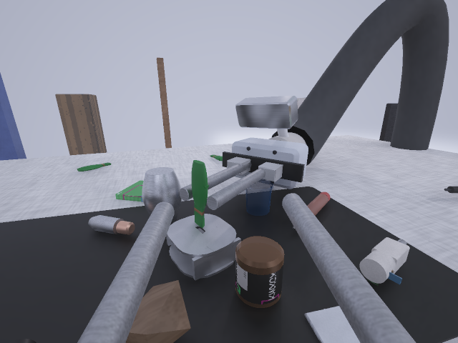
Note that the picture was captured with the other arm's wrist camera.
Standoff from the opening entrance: 0.3 mm
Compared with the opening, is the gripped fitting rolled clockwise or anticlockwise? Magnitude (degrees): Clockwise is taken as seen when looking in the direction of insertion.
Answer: Unclear from this view: probably between 4.0 degrees clockwise and 25.0 degrees anticlockwise. I'd look again from closer, or from another side.
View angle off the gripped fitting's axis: 58.8 degrees
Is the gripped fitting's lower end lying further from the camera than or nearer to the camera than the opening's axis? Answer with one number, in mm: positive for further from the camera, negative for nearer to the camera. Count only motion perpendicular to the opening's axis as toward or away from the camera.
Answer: 7.0
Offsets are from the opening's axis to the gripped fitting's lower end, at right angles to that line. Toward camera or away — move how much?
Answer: 7.0 mm toward the camera.
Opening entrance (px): (200, 229)
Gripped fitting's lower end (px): (200, 224)
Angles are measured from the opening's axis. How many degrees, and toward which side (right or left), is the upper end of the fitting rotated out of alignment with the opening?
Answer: 2.0° to the right
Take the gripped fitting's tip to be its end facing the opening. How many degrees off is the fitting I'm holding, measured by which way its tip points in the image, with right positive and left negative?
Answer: -2.0°
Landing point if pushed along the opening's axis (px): (200, 224)
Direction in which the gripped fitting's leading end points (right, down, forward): [-0.02, 0.95, 0.31]
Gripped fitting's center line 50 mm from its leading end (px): (198, 166)
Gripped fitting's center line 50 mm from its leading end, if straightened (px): (196, 166)
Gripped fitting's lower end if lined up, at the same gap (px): (200, 229)
